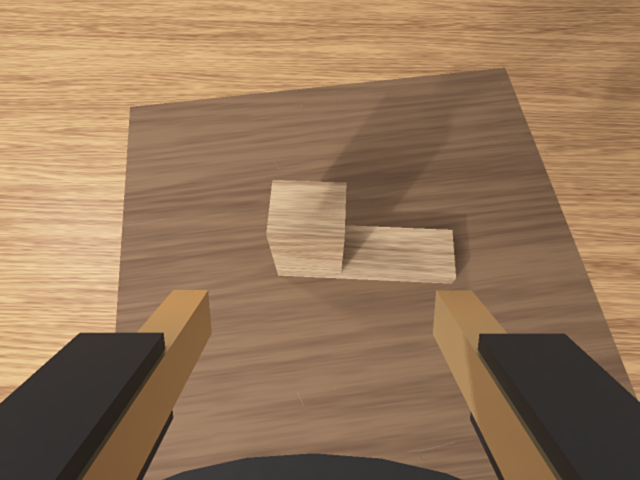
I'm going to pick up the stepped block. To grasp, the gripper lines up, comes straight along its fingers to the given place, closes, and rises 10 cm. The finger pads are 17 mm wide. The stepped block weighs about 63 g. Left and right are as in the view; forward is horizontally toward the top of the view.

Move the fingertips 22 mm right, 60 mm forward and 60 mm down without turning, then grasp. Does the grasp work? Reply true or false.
false
